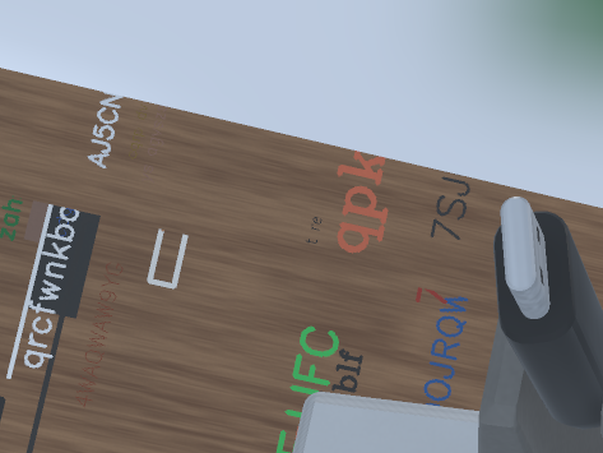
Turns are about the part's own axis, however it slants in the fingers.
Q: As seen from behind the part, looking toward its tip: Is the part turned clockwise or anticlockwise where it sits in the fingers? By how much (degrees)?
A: 15° clockwise
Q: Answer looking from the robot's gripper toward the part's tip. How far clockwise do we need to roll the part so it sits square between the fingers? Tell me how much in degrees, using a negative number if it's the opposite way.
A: -15
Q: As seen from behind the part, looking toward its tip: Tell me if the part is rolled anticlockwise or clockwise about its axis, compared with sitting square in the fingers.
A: clockwise
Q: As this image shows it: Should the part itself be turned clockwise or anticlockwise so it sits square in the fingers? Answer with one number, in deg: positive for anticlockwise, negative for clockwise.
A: -15
